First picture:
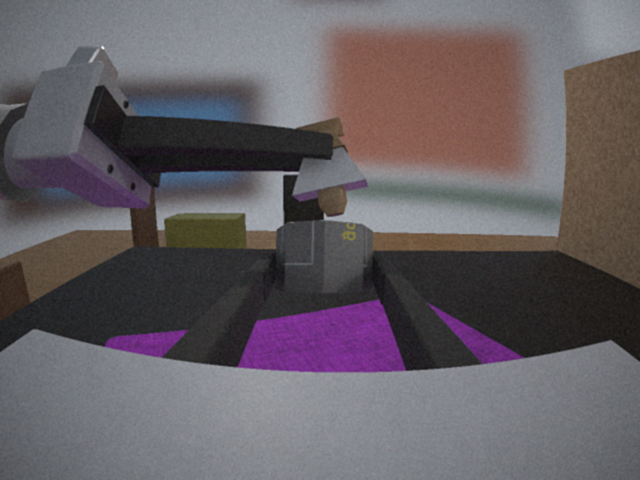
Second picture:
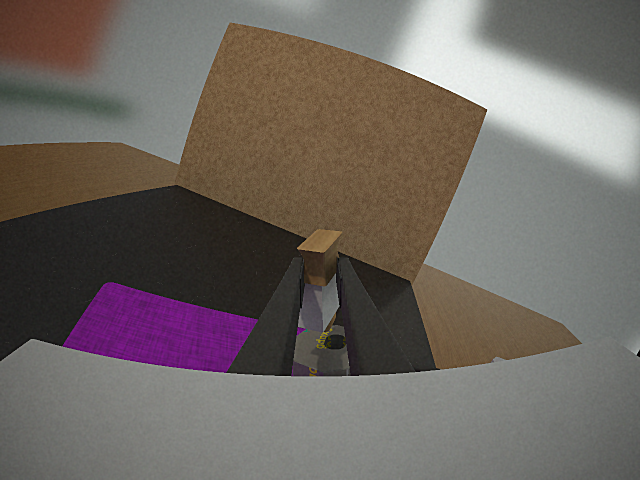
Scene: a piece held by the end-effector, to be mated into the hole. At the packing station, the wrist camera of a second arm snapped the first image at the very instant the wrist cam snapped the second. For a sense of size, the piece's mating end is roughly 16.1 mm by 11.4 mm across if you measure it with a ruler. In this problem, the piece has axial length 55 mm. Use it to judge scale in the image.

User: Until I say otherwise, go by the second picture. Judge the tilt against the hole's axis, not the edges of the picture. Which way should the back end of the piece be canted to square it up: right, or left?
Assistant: It should be canted right.
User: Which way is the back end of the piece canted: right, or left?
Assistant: It's canted left.
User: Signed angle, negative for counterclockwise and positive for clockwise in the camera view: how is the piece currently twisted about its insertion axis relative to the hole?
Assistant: 12°
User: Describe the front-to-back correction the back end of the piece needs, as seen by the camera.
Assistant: Leaning away from the camera
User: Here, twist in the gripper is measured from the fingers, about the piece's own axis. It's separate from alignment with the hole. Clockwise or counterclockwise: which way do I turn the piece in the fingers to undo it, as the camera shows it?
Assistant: counterclockwise
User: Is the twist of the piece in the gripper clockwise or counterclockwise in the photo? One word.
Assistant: clockwise
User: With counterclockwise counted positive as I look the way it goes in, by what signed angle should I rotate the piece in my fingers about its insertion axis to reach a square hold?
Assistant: 22°
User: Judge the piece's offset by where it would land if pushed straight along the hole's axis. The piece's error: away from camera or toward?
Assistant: Away from the camera.
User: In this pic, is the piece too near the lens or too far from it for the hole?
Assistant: Too far
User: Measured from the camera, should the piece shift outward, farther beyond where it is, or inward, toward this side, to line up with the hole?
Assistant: Inward
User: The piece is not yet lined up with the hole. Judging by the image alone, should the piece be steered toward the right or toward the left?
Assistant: Toward the right
